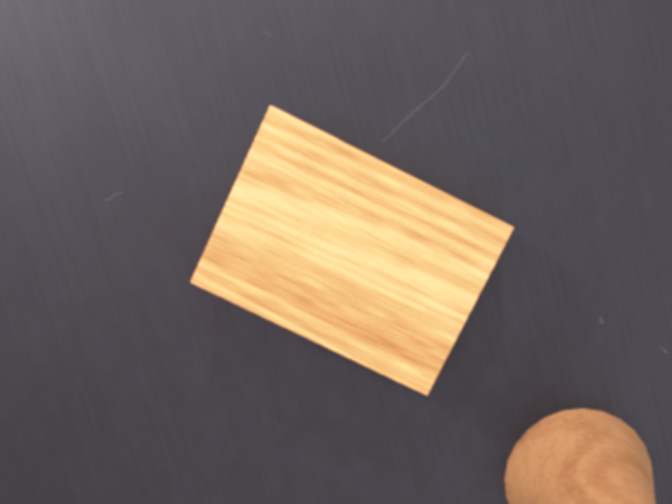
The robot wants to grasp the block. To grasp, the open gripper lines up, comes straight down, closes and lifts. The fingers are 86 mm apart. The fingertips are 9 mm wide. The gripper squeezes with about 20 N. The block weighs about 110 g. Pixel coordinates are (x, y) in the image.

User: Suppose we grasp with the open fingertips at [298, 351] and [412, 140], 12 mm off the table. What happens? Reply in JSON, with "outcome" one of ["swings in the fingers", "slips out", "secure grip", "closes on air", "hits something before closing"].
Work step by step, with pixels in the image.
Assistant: Way in: clear.
The fingers overlap it by 22 mm from their tips.
Width at the pads: 62 mm
Once gripped, the pads press on it head-on.
Weight: about 110 g
Center of mass: [353, 250], 1 mm horizontally from the middle of where it's gripped
The pads can hold that.
Answer: {"outcome": "secure grip"}
